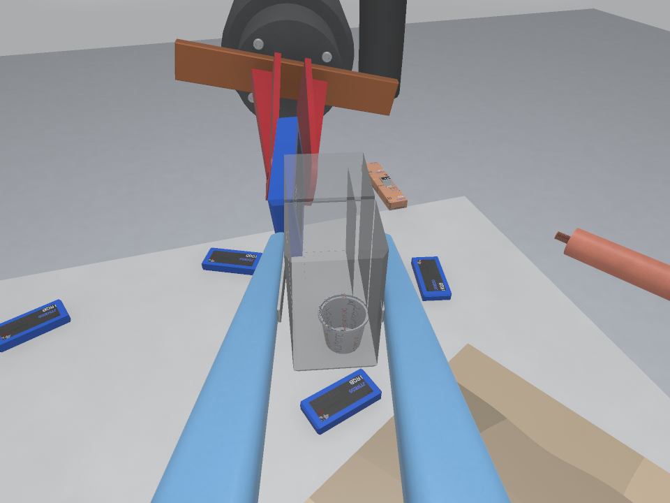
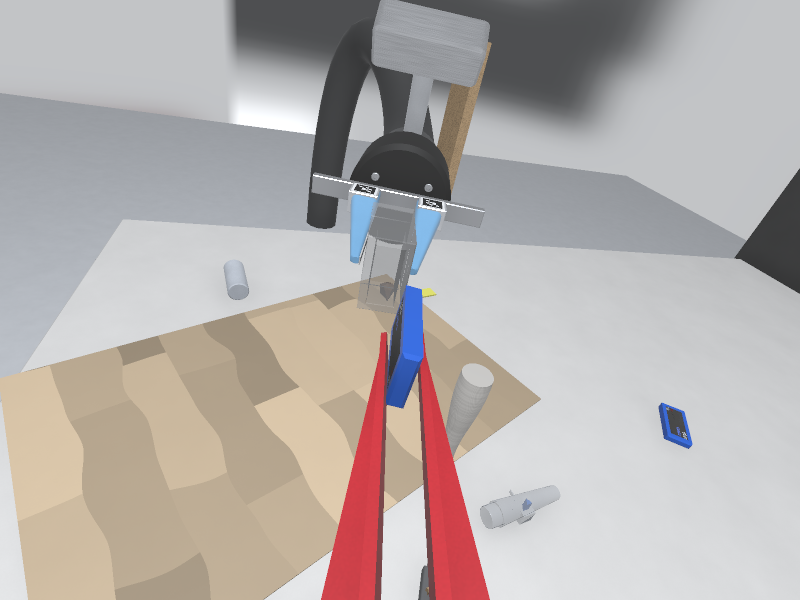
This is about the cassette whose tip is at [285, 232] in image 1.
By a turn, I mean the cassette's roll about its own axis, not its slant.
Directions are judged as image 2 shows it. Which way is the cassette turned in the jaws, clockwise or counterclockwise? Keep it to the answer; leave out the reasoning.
clockwise
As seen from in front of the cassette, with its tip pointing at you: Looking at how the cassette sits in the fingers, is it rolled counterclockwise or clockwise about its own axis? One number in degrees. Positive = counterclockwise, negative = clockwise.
17
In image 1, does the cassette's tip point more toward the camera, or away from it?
toward
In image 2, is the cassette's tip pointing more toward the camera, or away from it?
away
